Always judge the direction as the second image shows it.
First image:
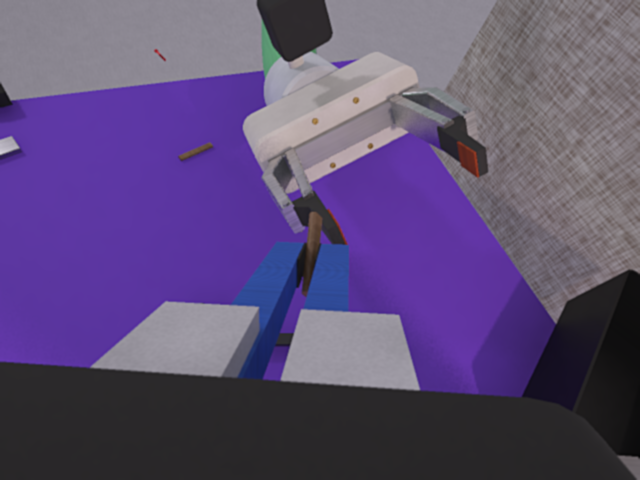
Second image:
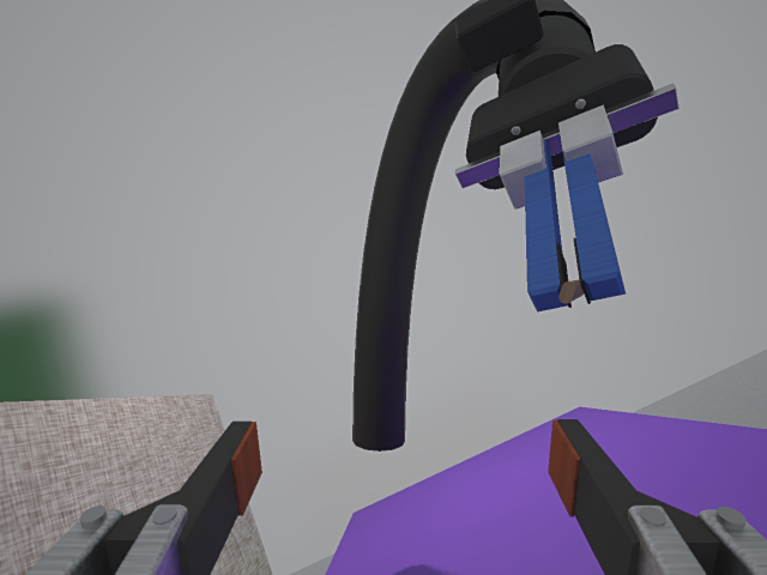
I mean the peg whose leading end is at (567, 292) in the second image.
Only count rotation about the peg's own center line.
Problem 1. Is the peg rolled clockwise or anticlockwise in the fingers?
Clockwise
